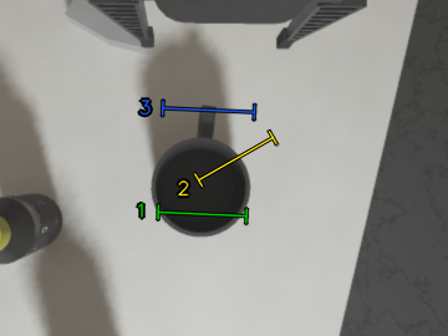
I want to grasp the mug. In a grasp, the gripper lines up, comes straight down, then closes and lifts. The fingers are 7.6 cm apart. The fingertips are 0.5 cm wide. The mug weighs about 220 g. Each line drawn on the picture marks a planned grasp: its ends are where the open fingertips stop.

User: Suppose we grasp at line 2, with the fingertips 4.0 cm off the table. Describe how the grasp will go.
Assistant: It's held firmly, and lifts cleanly.
